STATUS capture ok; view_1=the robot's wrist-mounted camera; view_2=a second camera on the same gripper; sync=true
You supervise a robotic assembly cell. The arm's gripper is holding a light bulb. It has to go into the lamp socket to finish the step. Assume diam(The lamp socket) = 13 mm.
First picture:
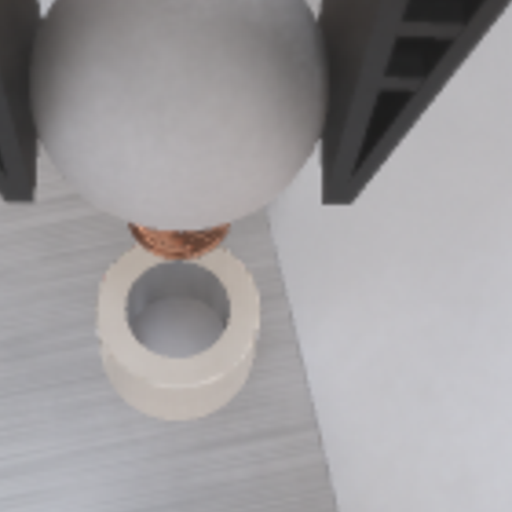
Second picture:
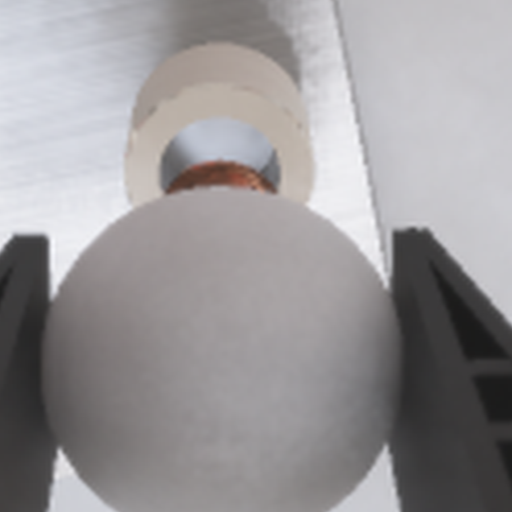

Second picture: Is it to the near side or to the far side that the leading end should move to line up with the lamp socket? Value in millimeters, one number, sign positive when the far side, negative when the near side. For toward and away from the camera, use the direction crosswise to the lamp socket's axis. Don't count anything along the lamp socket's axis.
3.8
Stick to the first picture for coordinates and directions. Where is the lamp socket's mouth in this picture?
[177, 308]
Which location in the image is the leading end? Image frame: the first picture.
[178, 213]
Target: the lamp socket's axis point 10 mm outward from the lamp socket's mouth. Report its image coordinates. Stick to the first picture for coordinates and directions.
[177, 277]
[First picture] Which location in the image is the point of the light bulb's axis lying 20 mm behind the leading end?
[179, 123]
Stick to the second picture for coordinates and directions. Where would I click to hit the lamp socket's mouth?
[219, 174]
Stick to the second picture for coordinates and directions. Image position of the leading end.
[220, 216]
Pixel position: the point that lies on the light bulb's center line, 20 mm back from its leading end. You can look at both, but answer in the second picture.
[221, 318]
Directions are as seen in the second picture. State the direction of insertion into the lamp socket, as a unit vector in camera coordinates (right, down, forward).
[0.01, -0.23, 0.97]
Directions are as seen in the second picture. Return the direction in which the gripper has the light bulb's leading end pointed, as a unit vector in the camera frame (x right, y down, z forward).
[0.01, -0.23, 0.97]
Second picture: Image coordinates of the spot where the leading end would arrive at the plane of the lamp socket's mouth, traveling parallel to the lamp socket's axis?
[219, 142]
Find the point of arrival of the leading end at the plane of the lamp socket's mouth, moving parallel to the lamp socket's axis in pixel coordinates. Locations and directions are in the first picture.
[178, 280]
